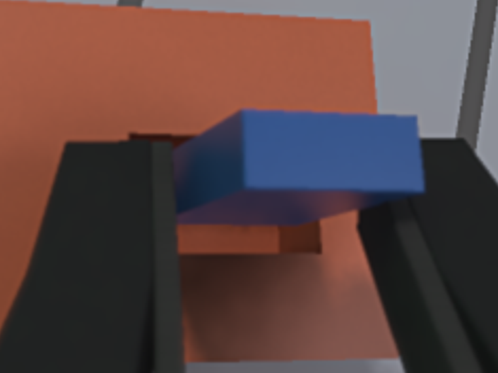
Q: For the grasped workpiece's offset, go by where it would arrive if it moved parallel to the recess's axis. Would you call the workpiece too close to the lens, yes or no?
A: Yes
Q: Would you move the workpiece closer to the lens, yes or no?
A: No
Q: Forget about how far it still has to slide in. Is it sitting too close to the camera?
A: Yes
